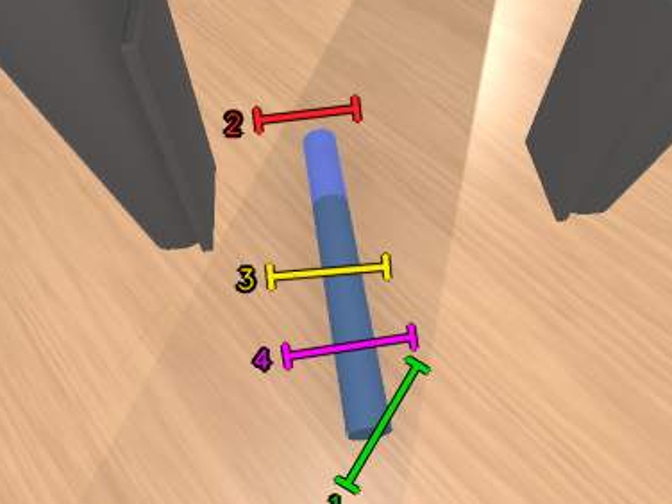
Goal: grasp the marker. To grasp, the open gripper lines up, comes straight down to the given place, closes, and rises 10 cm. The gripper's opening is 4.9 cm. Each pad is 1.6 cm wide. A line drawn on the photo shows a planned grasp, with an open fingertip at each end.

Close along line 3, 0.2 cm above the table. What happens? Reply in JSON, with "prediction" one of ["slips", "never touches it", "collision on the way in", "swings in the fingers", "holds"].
{"prediction": "holds"}
